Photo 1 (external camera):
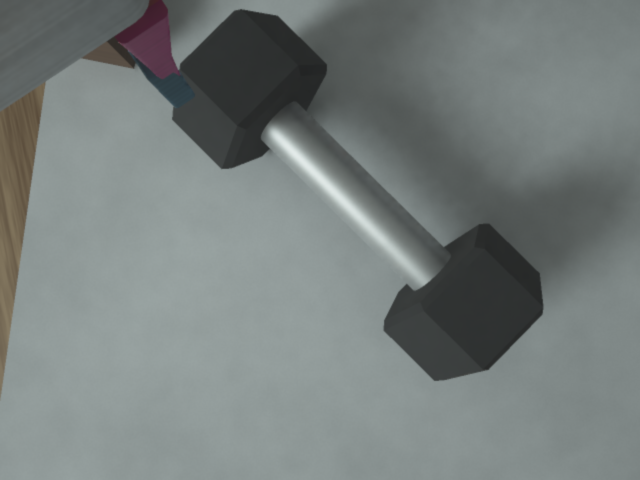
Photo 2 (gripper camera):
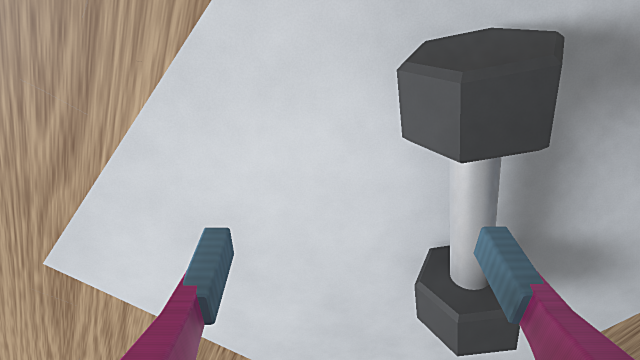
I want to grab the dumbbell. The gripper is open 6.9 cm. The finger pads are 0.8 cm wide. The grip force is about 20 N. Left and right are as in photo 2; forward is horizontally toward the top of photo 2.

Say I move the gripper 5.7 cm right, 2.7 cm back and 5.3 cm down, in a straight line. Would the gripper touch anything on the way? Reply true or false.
false

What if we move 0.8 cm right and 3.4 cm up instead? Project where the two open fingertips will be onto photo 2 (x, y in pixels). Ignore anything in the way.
(239, 356) and (580, 355)
